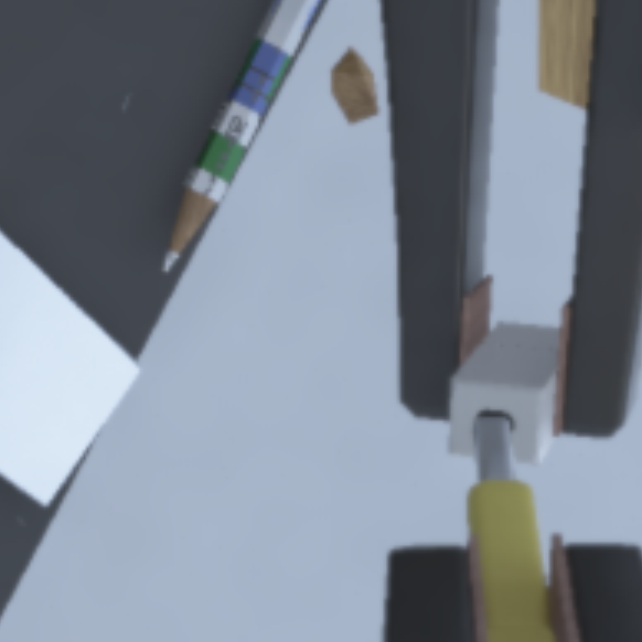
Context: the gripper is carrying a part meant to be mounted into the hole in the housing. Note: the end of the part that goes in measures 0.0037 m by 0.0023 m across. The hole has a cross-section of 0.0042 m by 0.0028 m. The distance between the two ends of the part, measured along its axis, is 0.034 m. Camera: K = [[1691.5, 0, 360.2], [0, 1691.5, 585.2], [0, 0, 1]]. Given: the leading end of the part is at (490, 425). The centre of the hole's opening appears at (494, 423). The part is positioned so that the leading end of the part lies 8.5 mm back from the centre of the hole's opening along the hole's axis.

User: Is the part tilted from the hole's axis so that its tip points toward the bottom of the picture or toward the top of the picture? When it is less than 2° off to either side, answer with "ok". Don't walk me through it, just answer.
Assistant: up

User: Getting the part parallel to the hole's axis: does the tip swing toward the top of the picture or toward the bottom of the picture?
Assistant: down

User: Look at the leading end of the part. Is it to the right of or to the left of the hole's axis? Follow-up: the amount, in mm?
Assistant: 1.3 mm right

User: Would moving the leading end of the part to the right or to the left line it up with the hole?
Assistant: left

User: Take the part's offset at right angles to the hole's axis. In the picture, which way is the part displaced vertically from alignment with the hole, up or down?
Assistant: Up

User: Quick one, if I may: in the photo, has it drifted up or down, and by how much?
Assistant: Up, 2.6 mm

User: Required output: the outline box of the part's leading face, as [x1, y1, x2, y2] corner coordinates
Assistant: [472, 415, 509, 435]

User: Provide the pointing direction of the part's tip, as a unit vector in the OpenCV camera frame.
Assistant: [0.00, -0.62, 0.79]

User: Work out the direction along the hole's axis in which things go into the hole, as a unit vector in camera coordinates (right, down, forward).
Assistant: [0.28, -0.39, 0.88]

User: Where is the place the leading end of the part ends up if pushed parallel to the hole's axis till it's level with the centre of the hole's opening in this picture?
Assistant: (508, 400)

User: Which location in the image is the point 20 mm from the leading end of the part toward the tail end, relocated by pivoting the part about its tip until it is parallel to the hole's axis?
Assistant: (442, 495)
